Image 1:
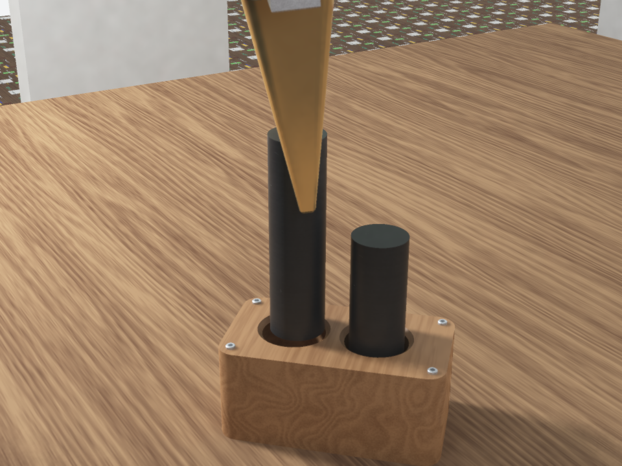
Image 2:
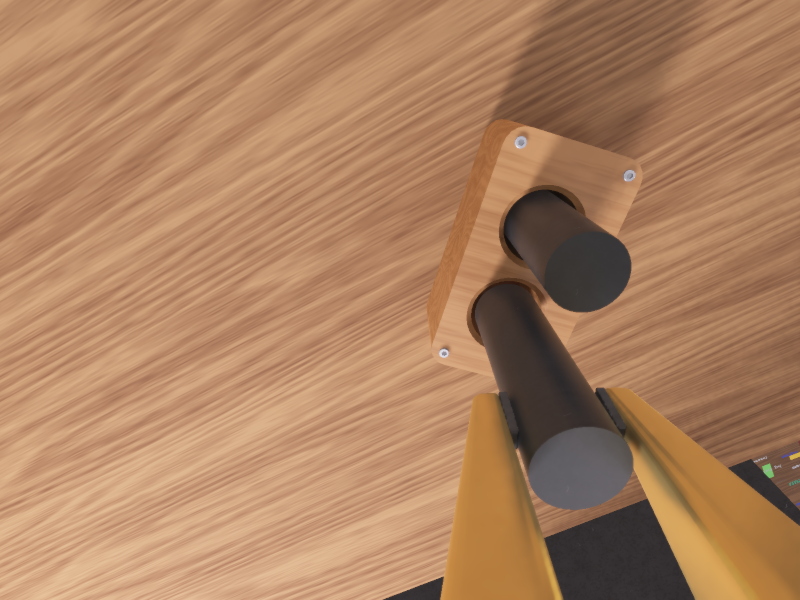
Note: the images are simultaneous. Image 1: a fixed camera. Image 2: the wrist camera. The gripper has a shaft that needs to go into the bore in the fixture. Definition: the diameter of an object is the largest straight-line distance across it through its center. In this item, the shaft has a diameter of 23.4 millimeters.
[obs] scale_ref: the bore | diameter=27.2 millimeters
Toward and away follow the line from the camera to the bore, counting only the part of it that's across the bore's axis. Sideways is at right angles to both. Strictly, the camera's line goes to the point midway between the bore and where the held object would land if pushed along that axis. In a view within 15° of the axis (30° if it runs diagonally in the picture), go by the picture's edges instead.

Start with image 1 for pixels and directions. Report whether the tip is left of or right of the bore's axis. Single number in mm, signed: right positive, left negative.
1
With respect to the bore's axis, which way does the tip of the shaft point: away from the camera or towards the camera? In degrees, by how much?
0°
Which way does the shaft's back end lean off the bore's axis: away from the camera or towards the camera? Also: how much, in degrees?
0°
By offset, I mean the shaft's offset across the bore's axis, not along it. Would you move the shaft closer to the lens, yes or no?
Yes
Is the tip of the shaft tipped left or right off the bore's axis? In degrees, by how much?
0°
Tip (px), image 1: [297, 326]
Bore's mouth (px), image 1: [294, 328]
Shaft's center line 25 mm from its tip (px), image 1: [297, 274]
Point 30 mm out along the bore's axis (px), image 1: [293, 265]
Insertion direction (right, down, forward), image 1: [0.00, 0.91, 0.41]
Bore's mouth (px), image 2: [507, 315]
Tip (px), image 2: [505, 312]
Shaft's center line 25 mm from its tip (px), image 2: [520, 342]
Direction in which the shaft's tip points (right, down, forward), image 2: [0.00, -0.38, 0.92]
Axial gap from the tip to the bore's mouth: 0 mm
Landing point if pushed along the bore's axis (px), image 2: [505, 312]
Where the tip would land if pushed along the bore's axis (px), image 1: [297, 327]
